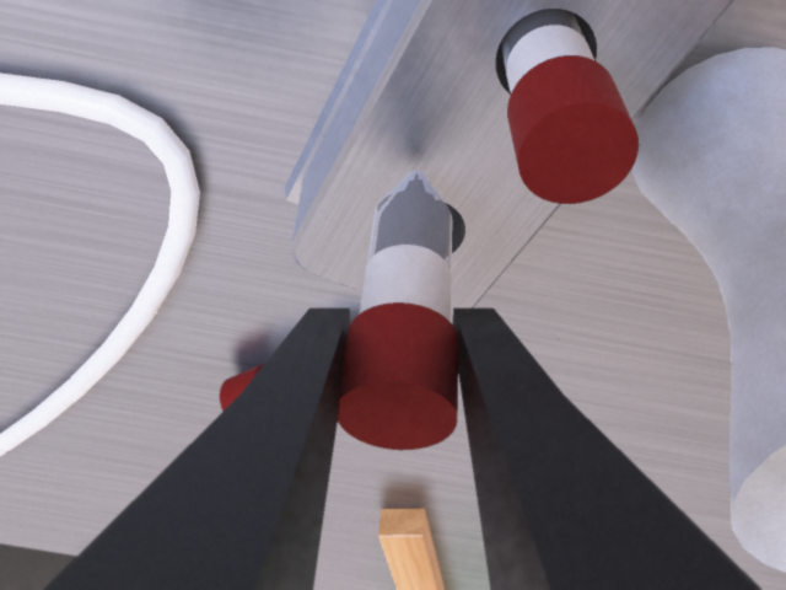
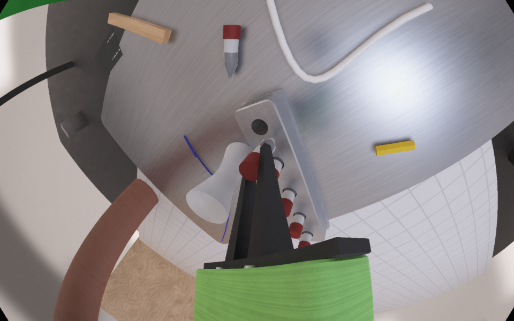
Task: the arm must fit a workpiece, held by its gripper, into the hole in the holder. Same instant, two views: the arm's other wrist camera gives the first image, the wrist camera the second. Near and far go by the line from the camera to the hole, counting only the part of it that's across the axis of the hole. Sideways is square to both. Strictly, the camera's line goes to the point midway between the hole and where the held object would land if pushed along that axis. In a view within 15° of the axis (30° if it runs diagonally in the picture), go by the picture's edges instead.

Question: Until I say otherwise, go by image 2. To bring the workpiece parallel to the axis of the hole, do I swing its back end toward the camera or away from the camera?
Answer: away

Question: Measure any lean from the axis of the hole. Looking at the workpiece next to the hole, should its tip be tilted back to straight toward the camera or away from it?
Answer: Its tip should be tilted back toward the camera.
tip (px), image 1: (416, 177)
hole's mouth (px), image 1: (424, 231)
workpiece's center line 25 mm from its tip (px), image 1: (408, 277)
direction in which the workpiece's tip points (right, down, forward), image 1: [0.08, -0.73, 0.68]
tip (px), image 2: (272, 139)
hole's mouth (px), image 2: (259, 127)
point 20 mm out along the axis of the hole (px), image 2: (250, 137)
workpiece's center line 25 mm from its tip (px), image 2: (262, 153)
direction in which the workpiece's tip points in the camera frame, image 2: [0.37, -0.51, 0.78]
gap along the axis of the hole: 4 mm
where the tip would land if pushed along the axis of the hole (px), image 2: (273, 137)
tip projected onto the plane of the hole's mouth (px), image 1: (416, 165)
